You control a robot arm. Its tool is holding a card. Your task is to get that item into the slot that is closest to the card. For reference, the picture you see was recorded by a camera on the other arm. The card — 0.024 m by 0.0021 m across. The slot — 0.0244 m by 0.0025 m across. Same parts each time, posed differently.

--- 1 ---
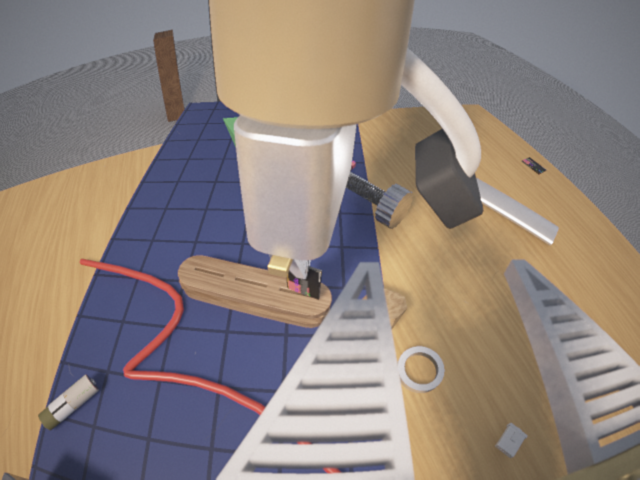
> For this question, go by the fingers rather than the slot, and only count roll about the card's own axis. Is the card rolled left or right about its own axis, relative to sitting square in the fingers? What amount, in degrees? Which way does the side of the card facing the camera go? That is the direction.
Left, 10°
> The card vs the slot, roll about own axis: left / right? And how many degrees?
Left, 10°
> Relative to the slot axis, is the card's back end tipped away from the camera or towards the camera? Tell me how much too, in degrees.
Towards, 1°
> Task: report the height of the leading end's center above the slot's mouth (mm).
2.8 mm

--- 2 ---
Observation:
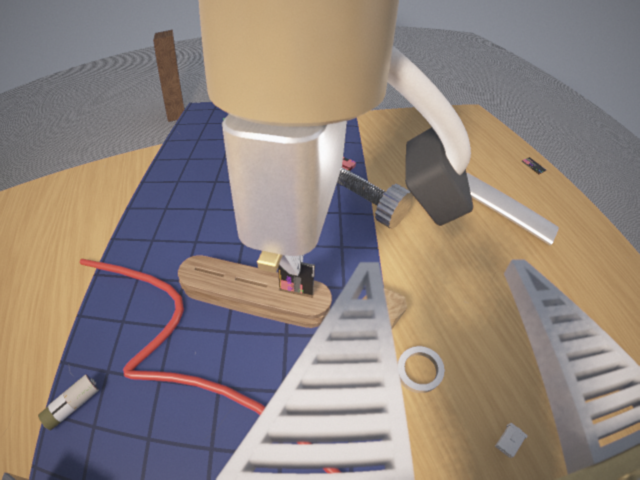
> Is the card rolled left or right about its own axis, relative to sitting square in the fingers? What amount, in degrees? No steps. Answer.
0°
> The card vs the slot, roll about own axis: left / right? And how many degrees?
0°
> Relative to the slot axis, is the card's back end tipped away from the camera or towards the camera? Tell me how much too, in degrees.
0°
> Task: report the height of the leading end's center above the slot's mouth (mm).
1.7 mm

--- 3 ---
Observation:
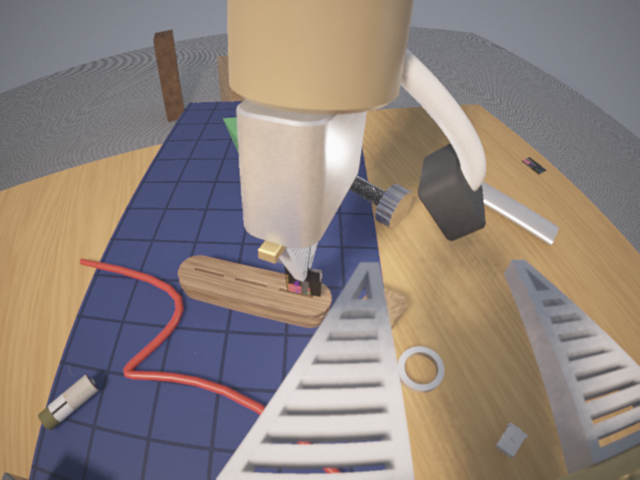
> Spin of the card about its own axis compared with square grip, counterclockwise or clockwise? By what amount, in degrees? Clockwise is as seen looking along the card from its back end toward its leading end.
Counterclockwise, 8°
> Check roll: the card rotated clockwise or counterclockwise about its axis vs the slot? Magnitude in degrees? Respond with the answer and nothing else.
Counterclockwise, 1°
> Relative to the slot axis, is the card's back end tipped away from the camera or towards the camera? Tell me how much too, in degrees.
Towards, 6°
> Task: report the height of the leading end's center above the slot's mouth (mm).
0.9 mm

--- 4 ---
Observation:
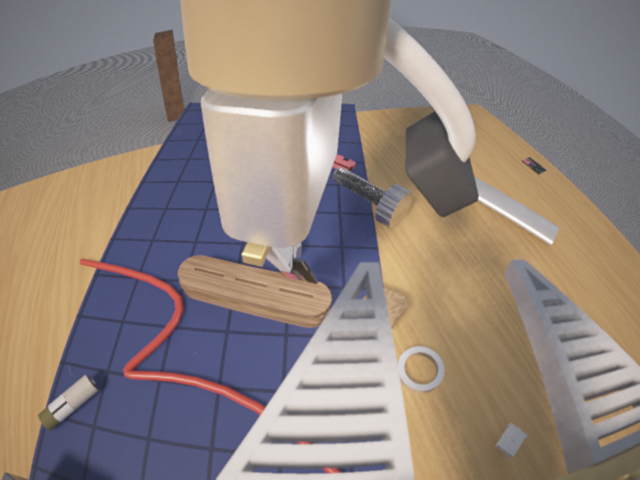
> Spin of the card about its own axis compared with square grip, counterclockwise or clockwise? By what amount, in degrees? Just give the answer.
Clockwise, 9°
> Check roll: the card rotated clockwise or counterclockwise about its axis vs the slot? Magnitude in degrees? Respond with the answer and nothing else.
Clockwise, 7°
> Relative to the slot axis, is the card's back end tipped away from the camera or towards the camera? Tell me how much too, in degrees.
Towards, 12°
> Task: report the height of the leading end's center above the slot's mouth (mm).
16.9 mm

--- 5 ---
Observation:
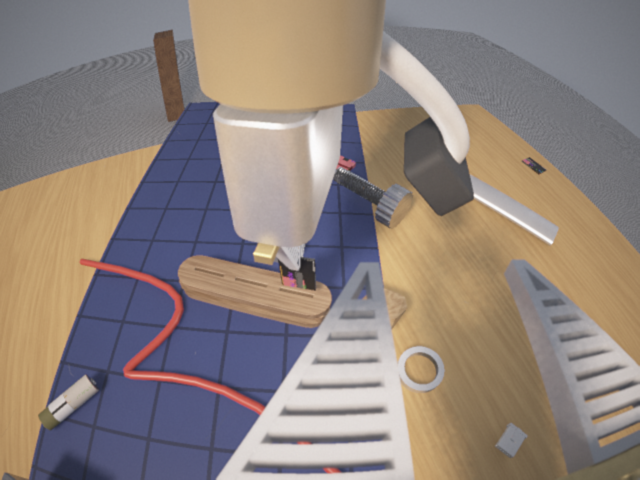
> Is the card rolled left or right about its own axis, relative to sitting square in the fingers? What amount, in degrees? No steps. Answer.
0°
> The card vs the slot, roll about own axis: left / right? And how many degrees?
0°
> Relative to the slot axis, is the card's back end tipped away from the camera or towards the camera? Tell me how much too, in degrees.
0°
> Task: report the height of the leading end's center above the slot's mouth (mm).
5.9 mm

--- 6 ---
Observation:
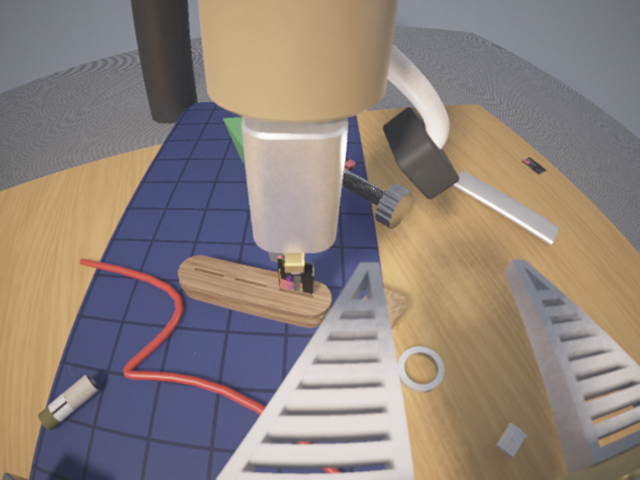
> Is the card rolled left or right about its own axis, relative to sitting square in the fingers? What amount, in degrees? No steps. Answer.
Left, 15°
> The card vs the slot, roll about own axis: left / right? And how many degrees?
0°
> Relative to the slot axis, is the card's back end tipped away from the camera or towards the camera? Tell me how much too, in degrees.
0°
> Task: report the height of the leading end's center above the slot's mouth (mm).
3.1 mm

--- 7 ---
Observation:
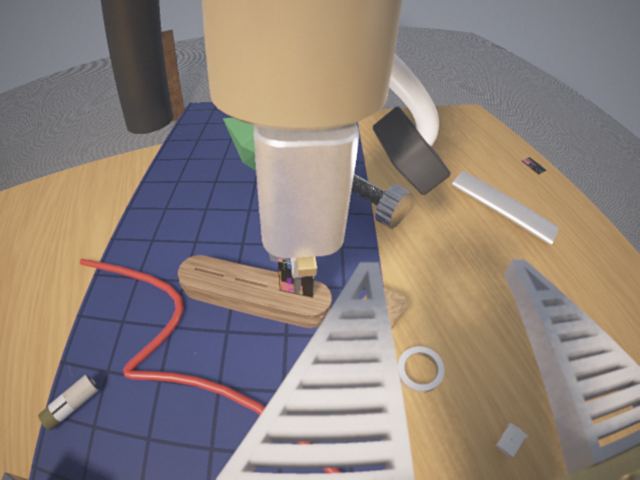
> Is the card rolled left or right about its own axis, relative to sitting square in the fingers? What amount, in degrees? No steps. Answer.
Left, 21°
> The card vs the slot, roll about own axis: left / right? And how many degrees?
0°
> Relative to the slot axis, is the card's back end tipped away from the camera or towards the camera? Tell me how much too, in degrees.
0°
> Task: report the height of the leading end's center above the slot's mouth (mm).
0.2 mm

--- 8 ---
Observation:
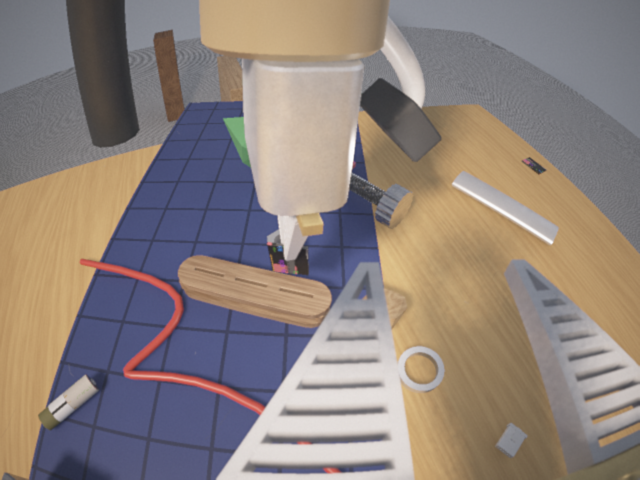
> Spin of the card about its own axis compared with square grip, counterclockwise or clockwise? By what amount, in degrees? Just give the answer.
Clockwise, 23°
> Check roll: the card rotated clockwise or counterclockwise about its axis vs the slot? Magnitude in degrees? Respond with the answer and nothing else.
Counterclockwise, 6°
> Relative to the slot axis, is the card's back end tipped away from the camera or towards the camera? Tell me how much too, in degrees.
Towards, 9°
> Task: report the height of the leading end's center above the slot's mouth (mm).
21.8 mm
